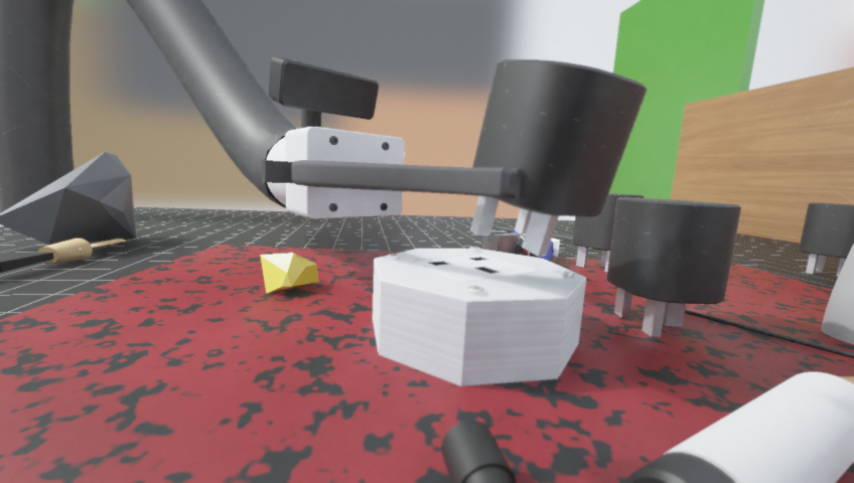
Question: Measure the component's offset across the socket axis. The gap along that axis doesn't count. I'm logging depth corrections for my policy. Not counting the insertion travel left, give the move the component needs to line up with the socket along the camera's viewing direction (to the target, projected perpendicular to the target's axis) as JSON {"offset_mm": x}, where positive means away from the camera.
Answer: {"offset_mm": 13}

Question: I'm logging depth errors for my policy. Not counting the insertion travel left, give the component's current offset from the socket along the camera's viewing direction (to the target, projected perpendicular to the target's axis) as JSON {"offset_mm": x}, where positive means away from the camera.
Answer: {"offset_mm": -13}

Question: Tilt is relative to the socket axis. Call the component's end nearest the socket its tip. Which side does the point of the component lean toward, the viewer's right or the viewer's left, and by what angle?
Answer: The viewer's left, 10°

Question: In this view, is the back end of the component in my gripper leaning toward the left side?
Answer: No

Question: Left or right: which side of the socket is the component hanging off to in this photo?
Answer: right

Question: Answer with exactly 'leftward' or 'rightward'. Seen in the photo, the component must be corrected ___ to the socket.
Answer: leftward

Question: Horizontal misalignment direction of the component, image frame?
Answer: right

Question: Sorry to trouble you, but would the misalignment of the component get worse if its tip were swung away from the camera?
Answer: Yes

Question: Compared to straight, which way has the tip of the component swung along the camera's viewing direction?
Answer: Away from the camera
